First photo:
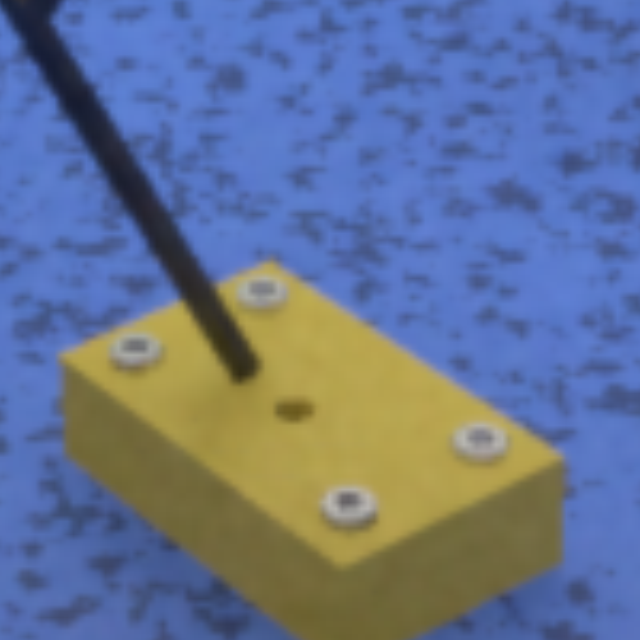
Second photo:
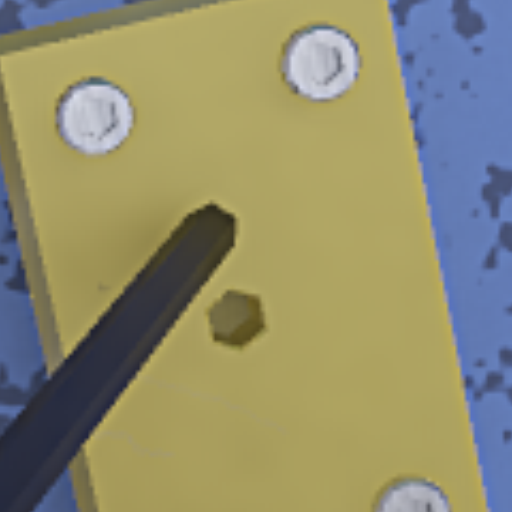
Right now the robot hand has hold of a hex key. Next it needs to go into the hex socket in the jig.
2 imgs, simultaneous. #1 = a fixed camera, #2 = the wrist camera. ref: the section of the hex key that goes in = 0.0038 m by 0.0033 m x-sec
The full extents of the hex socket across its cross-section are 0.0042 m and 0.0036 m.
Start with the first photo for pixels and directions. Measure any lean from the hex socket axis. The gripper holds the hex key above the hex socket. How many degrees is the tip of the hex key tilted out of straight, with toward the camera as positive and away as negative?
-18.0°
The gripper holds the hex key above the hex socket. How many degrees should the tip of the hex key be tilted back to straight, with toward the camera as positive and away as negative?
+18.0°
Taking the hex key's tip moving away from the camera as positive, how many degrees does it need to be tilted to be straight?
-18.0°
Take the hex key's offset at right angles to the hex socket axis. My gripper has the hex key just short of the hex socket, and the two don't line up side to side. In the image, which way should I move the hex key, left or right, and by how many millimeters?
Right, 4.6 mm
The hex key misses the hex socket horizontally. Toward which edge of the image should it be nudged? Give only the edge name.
right
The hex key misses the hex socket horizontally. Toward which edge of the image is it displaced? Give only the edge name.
left
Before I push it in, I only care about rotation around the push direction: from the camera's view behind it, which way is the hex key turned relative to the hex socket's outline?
Clockwise
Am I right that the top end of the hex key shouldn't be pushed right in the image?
No
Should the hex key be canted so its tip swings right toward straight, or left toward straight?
Left
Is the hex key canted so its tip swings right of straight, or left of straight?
Right
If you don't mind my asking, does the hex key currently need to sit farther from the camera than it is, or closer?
closer
